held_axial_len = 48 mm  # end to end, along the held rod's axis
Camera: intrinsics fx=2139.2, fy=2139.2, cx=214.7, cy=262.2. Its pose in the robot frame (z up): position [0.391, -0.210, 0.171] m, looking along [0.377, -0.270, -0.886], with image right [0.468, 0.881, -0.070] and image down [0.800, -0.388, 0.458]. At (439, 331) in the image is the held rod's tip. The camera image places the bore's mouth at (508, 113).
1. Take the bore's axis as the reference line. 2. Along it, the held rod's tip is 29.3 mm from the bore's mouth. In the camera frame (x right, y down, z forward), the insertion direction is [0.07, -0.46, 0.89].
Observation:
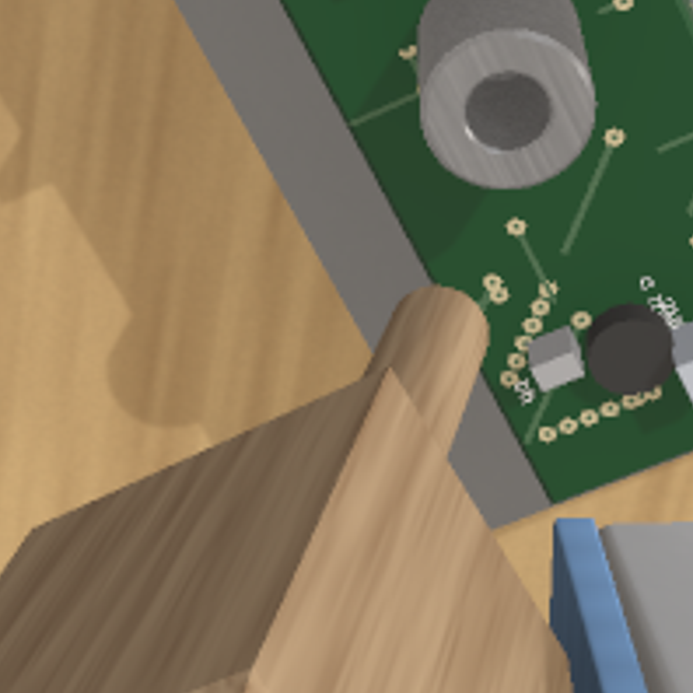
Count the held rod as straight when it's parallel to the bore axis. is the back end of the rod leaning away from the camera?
no

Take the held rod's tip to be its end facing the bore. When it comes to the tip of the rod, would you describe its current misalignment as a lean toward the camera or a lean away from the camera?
Away

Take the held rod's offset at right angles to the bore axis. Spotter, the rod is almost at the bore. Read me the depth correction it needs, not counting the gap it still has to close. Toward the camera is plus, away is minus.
-1.3 mm

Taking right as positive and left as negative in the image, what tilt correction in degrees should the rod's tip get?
-11°

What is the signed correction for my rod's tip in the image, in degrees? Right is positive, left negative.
-11°

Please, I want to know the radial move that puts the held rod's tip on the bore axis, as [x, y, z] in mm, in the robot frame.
[2.9, 4.1, 0.0]

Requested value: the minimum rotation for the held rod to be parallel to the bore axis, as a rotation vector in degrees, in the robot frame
[-8, 9, 0]

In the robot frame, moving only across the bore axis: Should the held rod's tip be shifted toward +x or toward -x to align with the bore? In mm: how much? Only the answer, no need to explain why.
+x, 2.9 mm

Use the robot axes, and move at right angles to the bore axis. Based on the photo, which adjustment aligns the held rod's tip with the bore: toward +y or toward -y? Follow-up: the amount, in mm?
+y, 4.1 mm
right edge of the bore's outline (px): (550, 109)
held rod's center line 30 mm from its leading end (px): (301, 659)
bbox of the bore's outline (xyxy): [465, 74, 550, 151]
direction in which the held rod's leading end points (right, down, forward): [0.27, -0.38, 0.88]
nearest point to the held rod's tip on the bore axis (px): (538, 345)
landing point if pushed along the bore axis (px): (428, 102)
